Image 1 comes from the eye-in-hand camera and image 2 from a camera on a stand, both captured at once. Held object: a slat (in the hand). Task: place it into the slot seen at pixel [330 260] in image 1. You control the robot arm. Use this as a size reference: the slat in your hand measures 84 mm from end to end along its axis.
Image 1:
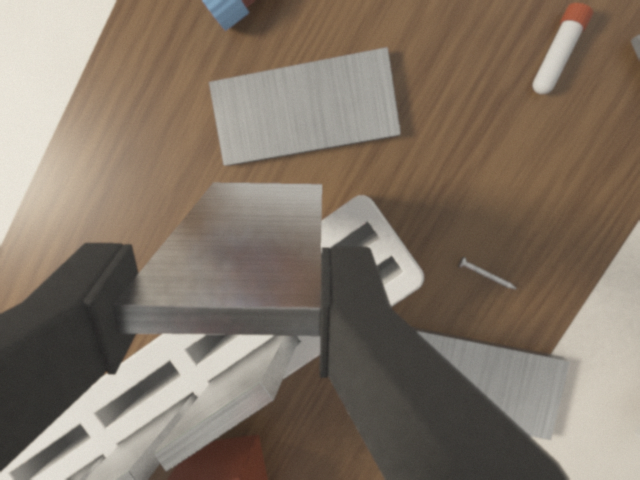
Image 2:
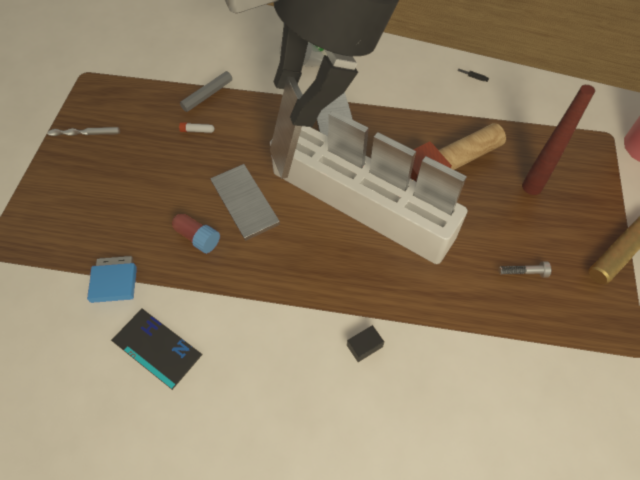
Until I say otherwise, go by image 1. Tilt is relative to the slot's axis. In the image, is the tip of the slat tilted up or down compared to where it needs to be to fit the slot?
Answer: up
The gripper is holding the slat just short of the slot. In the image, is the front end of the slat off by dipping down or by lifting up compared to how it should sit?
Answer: up
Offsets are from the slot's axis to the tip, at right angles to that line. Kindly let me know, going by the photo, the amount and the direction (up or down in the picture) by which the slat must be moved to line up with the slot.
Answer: Down, 26 mm
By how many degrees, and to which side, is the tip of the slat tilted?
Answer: 5° to the left
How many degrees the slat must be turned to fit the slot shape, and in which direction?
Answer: 37° counterclockwise
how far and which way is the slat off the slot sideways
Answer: 22 mm left
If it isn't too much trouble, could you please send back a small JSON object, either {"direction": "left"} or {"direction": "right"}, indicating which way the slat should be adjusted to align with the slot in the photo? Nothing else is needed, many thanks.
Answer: {"direction": "right"}
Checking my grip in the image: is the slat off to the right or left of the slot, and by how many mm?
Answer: Left, 22 mm
